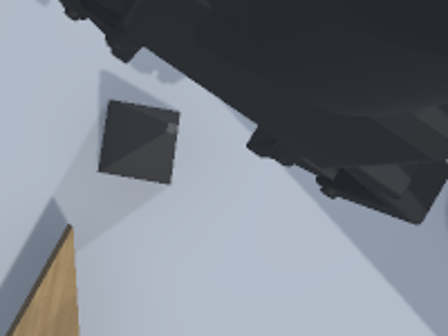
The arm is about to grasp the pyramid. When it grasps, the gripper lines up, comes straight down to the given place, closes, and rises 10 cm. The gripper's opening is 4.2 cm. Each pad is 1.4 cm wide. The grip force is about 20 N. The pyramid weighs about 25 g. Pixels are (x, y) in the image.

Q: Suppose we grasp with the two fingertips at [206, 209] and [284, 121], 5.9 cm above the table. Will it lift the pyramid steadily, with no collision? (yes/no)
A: no
